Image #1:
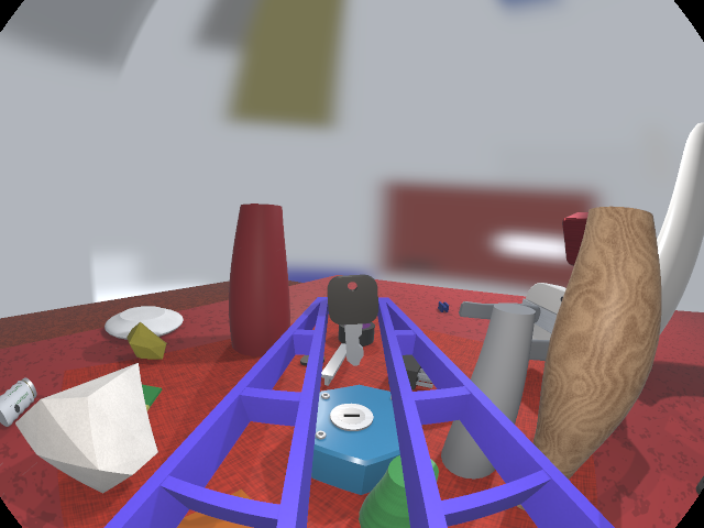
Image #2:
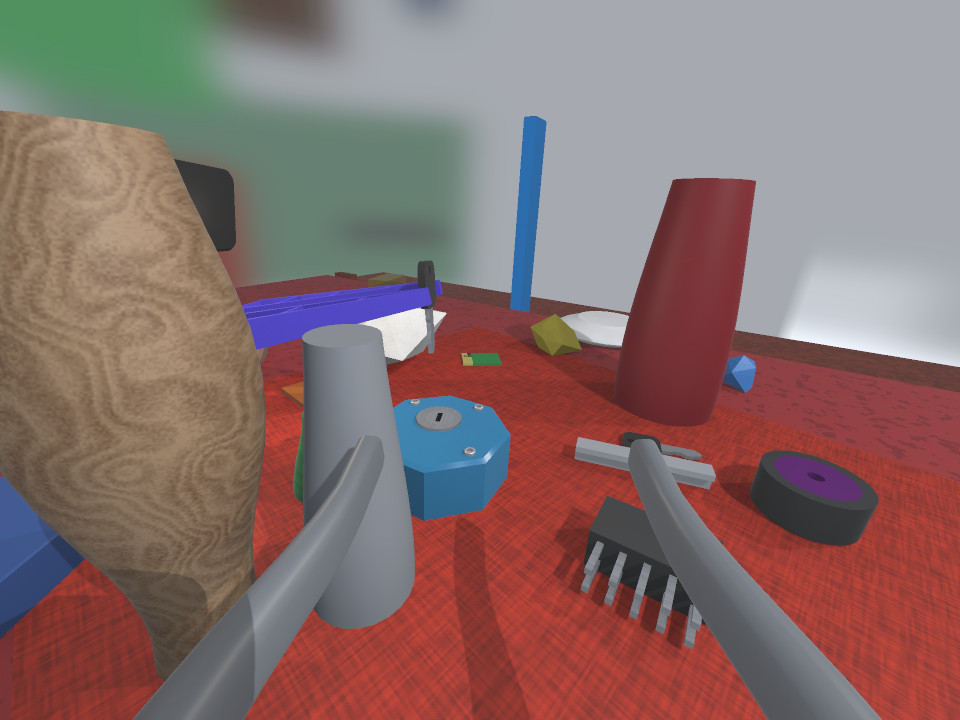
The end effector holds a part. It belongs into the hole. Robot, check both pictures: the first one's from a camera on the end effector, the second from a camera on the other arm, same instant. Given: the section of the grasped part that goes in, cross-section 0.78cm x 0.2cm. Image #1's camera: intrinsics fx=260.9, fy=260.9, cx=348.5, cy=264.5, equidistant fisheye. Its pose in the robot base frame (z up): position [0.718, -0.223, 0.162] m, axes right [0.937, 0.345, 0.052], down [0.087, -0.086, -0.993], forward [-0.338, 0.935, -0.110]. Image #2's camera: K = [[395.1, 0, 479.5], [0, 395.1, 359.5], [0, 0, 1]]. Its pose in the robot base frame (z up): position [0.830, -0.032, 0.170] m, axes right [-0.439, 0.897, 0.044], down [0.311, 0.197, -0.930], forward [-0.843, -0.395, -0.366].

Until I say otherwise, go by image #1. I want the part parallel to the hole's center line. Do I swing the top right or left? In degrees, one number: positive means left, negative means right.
-6
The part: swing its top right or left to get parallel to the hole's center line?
Right
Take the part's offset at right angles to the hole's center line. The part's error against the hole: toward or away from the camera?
Toward
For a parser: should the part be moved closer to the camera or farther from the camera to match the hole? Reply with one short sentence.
It should be moved farther from the camera.
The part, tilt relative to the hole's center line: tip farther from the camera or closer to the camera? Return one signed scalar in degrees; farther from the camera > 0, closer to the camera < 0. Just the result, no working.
5
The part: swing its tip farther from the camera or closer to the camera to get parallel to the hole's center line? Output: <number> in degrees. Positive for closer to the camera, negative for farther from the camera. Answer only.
5
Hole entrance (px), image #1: x=351, y=415
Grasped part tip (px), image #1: x=356, y=364
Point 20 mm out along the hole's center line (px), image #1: x=354, y=384
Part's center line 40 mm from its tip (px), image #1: x=351, y=277
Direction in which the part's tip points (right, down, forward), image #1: [0.05, 0.98, 0.19]
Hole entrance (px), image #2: x=439, y=417
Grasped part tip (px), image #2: x=431, y=352
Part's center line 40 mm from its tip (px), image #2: x=425, y=261
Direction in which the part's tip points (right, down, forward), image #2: [0.03, 0.96, 0.26]
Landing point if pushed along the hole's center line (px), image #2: x=431, y=416
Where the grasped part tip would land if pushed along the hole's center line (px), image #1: x=351, y=420
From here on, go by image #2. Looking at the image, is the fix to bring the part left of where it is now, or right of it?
The fix is to bring it right.
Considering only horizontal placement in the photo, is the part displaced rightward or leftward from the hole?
It's displaced leftward.
